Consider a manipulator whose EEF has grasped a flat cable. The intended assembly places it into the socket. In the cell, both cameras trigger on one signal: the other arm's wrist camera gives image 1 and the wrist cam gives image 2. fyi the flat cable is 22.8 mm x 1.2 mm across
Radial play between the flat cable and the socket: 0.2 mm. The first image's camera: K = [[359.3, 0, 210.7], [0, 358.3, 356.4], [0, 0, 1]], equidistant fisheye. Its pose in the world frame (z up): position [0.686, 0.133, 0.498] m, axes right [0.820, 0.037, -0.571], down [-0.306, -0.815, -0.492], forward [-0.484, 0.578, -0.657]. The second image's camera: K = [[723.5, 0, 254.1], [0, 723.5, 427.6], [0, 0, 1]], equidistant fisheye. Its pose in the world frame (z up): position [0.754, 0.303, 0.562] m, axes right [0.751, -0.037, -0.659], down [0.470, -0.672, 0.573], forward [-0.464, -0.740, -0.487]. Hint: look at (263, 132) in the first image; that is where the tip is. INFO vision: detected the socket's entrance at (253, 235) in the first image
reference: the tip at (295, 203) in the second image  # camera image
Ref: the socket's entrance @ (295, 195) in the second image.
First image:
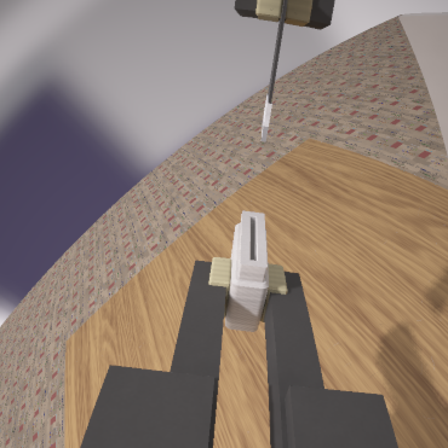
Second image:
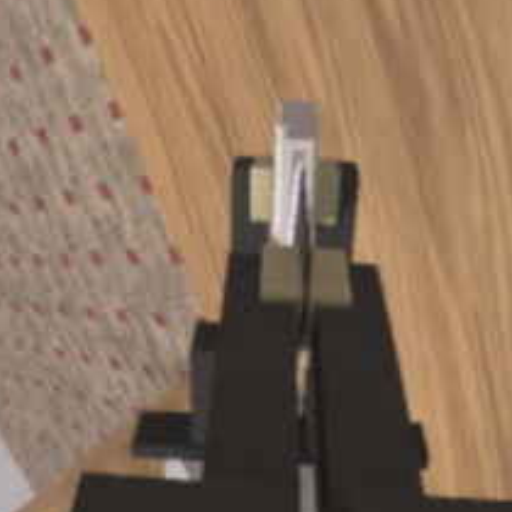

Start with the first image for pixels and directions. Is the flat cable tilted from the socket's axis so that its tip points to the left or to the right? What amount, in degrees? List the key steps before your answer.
Tip at (263, 132)
30 mm back along its center line: (280, 28)
If it were straight, that would be at (279, 28)
The difference has a component of 0.9 px to the right
At about 4.15 px/mm, that's 0.9 / 4.15 = 0.2 mm
Its tail end leans asin(0.2 / 30) = 0° that way
So: 0°
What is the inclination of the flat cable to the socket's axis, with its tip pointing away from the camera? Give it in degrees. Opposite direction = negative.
-4
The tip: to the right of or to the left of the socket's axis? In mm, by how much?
Left, 1.9 mm
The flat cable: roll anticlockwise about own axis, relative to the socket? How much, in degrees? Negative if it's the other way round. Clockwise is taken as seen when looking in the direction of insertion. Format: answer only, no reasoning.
-3
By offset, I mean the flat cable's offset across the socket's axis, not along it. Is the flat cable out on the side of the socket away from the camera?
Yes
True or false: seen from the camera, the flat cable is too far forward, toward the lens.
False
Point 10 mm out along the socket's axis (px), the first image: (258, 205)
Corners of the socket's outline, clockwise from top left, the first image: (250, 215), (255, 216), (256, 260), (250, 259)
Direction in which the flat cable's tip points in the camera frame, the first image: [-0.09, 0.65, 0.75]
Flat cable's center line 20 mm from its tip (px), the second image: (297, 251)
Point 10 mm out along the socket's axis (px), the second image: (296, 214)
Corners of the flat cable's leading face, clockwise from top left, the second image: (298, 149), (304, 150), (292, 254), (286, 254)
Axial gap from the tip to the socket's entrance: 27.4 mm
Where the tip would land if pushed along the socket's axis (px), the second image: (294, 149)
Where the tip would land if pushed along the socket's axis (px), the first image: (250, 215)
